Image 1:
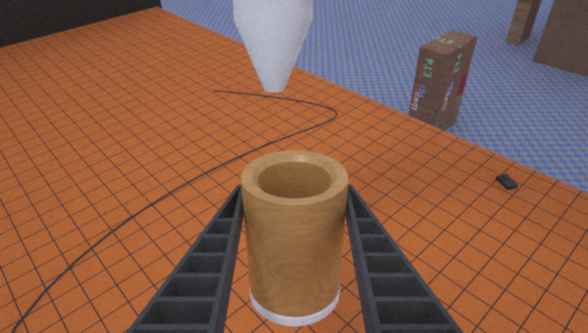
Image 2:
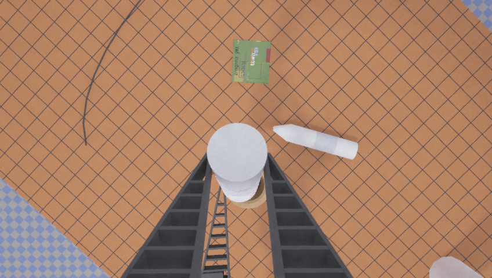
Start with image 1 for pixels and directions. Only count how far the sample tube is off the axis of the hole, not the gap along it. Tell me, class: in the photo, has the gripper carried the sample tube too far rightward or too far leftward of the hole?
It has carried it too far leftward.
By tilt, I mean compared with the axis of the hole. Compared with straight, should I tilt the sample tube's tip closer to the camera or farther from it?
Farther from the camera.
